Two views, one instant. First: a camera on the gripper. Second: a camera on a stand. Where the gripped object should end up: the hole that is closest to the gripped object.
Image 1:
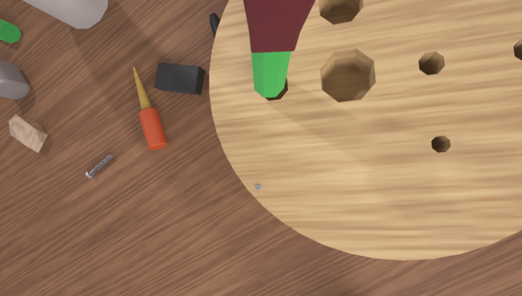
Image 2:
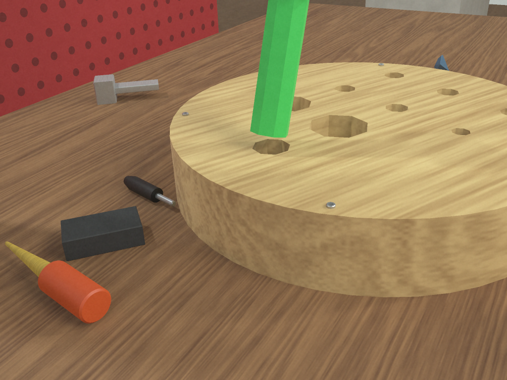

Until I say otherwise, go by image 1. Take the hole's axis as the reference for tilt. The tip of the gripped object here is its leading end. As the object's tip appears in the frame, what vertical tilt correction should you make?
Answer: Tip tilted up
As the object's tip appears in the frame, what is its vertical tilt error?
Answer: Tip tilted down
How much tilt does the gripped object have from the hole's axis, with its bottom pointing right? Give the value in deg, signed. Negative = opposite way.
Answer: -14
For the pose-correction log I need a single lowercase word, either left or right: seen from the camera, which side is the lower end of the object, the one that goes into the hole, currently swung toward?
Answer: left
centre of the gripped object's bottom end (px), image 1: (268, 83)
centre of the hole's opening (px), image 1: (273, 86)
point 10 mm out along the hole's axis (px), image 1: (270, 82)
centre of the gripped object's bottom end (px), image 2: (269, 133)
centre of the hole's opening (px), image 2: (271, 146)
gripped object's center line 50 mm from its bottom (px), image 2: (281, 47)
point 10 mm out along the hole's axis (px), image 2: (271, 131)
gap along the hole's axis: 9.2 mm
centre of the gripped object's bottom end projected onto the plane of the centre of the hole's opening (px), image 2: (269, 147)
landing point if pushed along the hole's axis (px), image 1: (271, 86)
